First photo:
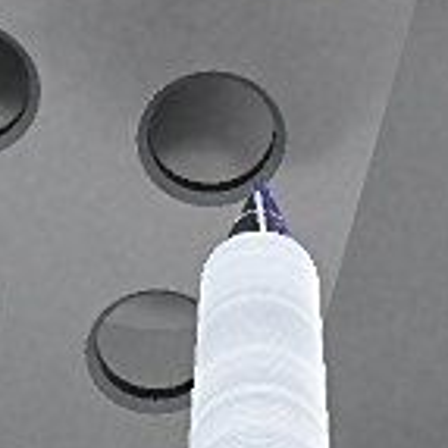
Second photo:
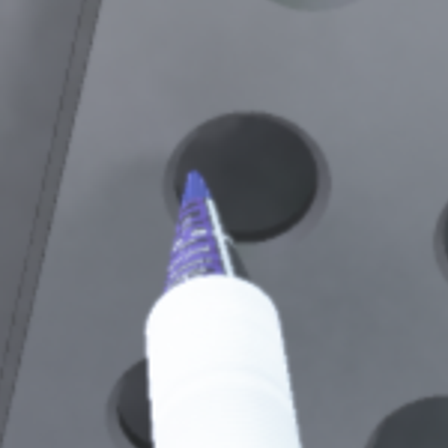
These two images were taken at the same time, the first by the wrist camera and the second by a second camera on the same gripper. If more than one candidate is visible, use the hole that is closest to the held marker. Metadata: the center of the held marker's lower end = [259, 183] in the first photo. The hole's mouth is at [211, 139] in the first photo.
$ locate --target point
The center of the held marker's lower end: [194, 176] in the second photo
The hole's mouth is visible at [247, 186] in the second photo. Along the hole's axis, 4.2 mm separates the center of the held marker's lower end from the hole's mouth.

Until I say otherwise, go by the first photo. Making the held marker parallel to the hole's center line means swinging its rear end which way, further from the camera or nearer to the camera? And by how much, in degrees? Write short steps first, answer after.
Leading end at [259, 183]
50 mm back along its center line: [259, 413]
If it were straight, that would be at [288, 446]
The difference has a component of 34.2 px nearer to the camera
At about 10.01 px/mm, that's 34.2 / 10.01 = 3.4 mm
Its rear end leans asin(3.4 / 50) = 4° that way, so its leading end points further from the camera
Final answer: 4° further
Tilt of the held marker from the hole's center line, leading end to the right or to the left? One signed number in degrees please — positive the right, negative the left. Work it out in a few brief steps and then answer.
Leading end at [259, 183]
50 mm back along its center line: [259, 413]
If it were straight, that would be at [288, 446]
The difference has a component of 26.9 px to the left
At about 11.7 px/mm, that's 26.9 / 11.7 = 2.3 mm
Its rear end leans asin(2.3 / 50) = 3° that way, so its leading end points to the right
Final answer: 3
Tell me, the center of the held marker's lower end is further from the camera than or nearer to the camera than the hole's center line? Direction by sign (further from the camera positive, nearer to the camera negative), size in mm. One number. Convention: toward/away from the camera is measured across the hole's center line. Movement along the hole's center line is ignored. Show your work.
The first photo: leading end at [259, 183], hole at [211, 139]
The second photo: leading end at [194, 176], hole at [247, 186]
Let g be the gap along the axis, d the offset away from the first photo's camera, and s the offset to the right in the first photo
s ≈ 5.0 mm
In the first photo it looks 5.1 mm out along the axis: 0.43 g + 0.9 d - 0.03 s = 5.1
In the second photo it looks -1.4 mm out along the axis: 0.48 g - 0.88 d + 0.01 s = -1.4
Solving: g = 4.1 mm, d = 3.9 mm
Final answer: 3.9
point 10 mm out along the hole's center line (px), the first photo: [213, 179]
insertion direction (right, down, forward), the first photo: [-0.04, -0.33, 0.94]
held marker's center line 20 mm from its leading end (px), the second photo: [208, 294]
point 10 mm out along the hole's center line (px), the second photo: [250, 236]
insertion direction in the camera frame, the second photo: [-0.05, -0.43, 0.90]
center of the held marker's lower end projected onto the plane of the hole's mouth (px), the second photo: [193, 157]
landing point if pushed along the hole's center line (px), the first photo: [258, 166]
